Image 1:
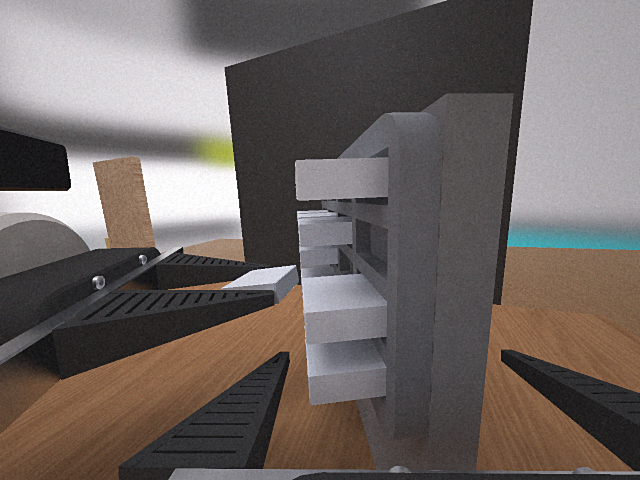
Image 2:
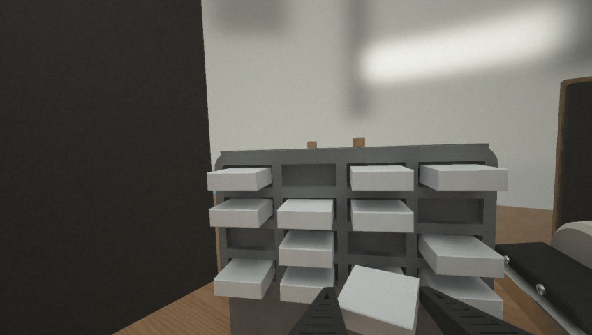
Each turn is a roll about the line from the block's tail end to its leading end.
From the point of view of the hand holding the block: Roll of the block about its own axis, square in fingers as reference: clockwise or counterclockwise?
Counterclockwise

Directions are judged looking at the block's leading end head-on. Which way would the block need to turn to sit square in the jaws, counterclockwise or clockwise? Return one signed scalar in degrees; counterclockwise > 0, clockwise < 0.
+5

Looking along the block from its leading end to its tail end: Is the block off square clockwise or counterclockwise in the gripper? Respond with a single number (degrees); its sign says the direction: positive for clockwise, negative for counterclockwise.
+5

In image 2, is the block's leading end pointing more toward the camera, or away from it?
Away

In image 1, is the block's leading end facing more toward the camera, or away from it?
Toward
